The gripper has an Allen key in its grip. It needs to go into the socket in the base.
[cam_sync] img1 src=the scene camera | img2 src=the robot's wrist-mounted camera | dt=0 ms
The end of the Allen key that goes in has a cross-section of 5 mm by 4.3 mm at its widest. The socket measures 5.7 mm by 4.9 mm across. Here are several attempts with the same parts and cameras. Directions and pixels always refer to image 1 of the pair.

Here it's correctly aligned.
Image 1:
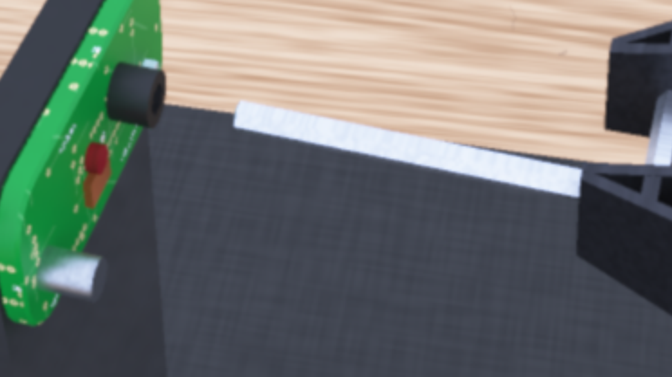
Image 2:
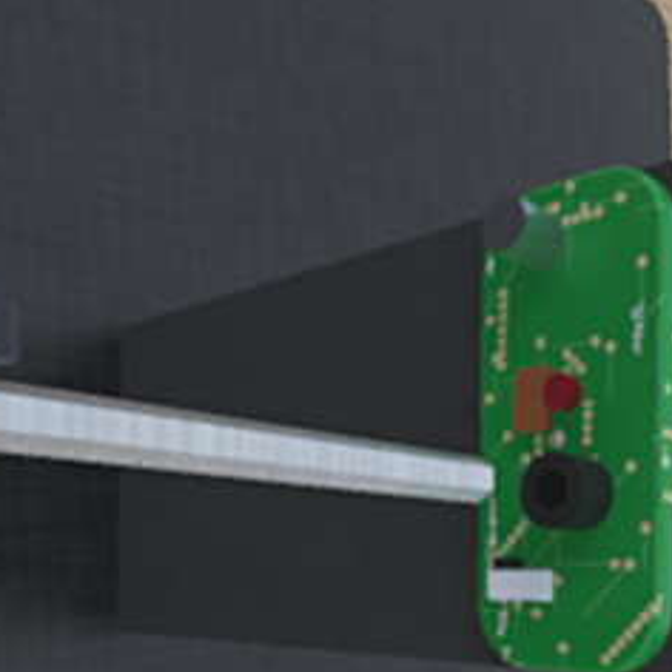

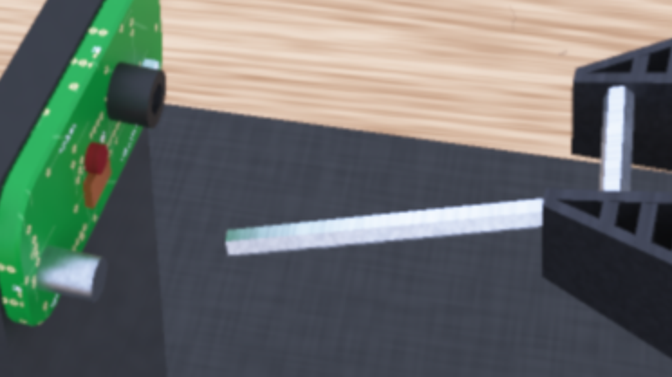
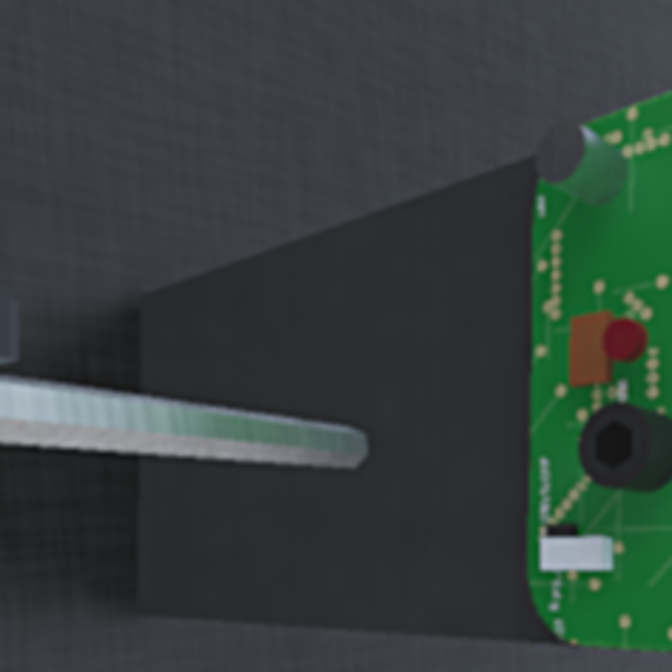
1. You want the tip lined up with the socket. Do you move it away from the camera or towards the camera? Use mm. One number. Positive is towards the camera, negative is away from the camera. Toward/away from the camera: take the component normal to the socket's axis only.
21.3
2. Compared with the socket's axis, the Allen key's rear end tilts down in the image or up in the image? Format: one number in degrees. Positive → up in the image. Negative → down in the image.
17
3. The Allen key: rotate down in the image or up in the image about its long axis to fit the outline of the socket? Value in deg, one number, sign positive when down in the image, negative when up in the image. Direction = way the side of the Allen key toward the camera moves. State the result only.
-8

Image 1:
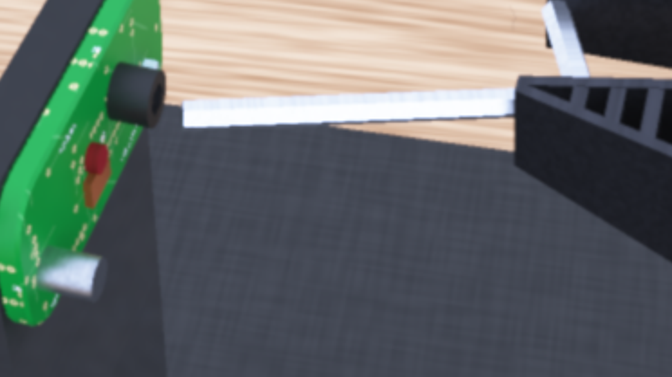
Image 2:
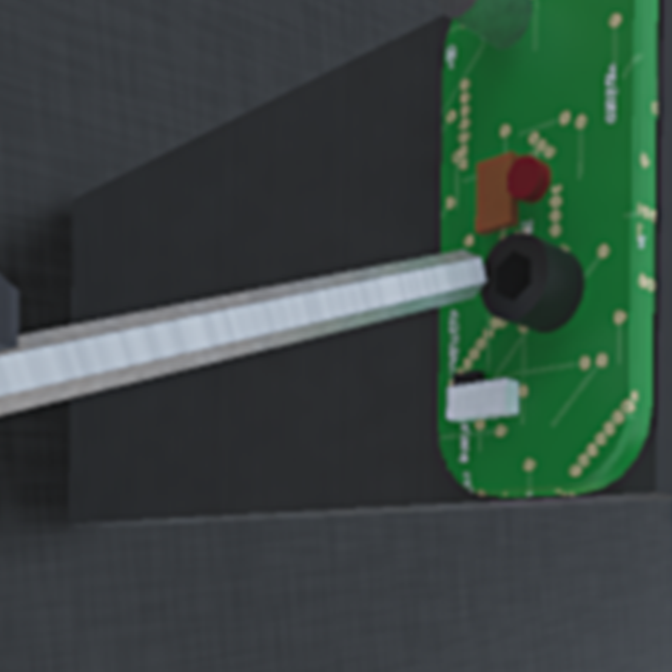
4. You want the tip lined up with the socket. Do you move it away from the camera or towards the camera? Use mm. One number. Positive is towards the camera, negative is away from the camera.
2.0
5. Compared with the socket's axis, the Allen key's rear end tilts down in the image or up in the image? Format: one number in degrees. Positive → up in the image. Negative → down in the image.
14
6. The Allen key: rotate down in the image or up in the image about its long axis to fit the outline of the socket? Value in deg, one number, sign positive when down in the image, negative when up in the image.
0
